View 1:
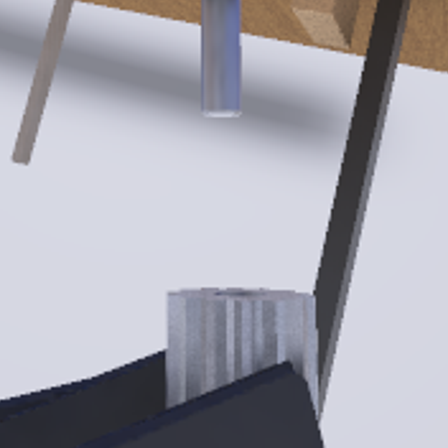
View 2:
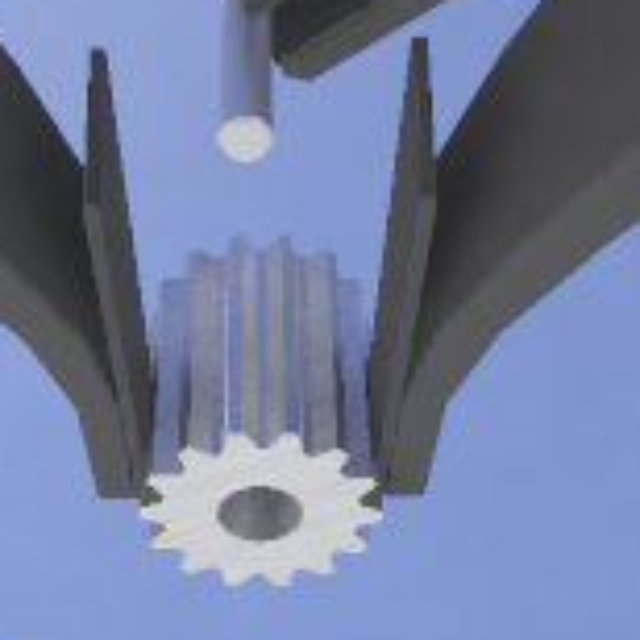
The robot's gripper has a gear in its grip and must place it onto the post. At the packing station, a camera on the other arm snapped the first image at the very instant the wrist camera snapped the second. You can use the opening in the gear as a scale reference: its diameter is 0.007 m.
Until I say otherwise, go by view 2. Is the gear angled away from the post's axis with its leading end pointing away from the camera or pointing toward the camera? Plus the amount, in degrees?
0°
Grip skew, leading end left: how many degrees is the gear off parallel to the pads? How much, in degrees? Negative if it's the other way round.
0
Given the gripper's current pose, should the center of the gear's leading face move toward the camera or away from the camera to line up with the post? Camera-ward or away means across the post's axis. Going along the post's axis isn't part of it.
toward
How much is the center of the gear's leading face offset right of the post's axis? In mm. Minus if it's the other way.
1
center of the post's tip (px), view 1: [221, 115]
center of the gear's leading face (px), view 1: [239, 293]
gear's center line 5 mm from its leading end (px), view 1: [240, 333]
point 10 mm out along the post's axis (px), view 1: [222, 188]
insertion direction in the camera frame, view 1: [0.01, -0.98, 0.20]
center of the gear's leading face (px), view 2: [258, 318]
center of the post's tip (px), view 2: [245, 142]
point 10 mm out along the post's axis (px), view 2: [245, 206]
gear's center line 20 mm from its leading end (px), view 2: [259, 485]
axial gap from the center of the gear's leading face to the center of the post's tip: 24 mm
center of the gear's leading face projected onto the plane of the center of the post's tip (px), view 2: [258, 157]
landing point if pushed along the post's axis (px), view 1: [237, 114]
